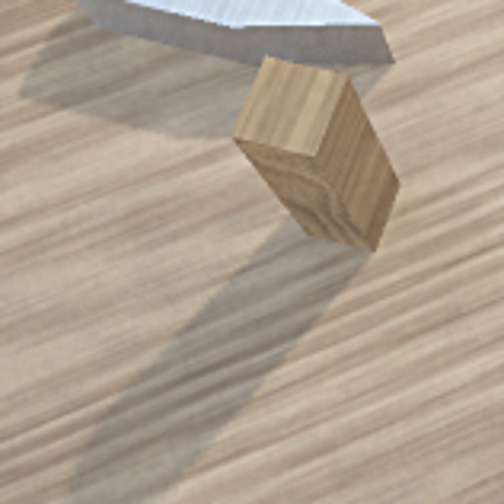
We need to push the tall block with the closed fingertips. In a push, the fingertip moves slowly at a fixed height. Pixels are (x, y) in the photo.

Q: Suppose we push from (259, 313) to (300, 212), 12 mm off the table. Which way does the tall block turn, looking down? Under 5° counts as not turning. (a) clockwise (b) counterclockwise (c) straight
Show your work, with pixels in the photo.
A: In the photo, it goes mostly up.
The center of mass is at (325, 163). Projected to the push's height, it's at (345, 194).
The push's line passes left of the center of mass.
Pushing up, left of the center of mass, turns it clockwise.
Answer: a
